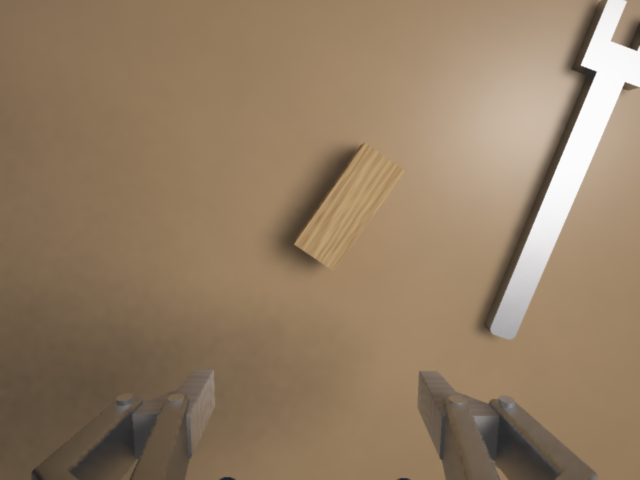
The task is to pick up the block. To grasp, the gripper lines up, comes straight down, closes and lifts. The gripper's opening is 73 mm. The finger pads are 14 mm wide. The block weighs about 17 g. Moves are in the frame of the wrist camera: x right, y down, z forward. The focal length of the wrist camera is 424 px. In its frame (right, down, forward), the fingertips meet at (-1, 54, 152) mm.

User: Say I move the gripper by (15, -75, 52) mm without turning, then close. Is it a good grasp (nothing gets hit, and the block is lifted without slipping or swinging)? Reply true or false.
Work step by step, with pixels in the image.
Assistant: Open fingertips: (272, 193) and (424, 195)
Their height above the table: 9 mm
Way in: clear.
The fingers overlap it by 13 mm from their tips.
Width at the pads: 33 mm
Once gripped, the pads press on it head-on.
Weight: about 17 g
Center of mass: (347, 206), 7 mm horizontally from the middle of where it's gripped
The pads can hold that.
Answer: true

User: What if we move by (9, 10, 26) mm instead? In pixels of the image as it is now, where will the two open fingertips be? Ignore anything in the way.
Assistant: (250, 390) and (424, 391)
